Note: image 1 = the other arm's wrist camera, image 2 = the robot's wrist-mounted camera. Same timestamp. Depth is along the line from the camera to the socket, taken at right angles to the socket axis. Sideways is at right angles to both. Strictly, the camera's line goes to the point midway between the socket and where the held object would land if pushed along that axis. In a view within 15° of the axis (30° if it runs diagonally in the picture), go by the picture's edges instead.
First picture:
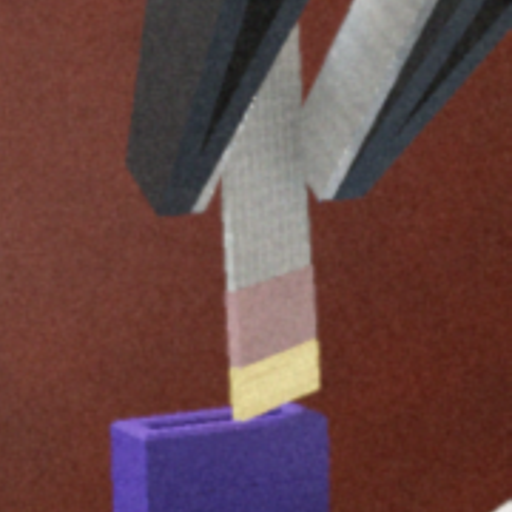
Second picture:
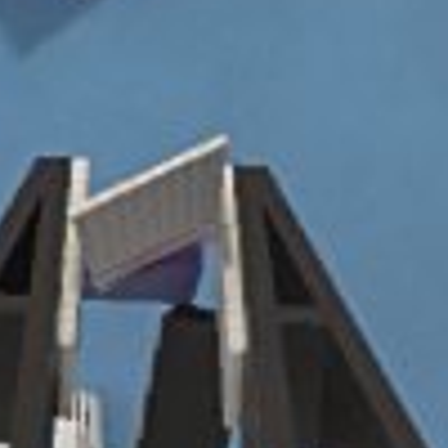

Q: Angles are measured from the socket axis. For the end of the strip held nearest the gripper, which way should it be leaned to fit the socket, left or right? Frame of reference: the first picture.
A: right

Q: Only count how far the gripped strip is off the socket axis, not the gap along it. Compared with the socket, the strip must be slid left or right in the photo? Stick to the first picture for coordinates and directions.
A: Left

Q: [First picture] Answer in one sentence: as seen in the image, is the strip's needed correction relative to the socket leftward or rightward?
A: Its needed correction is leftward.

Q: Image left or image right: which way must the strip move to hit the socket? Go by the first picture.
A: Image left
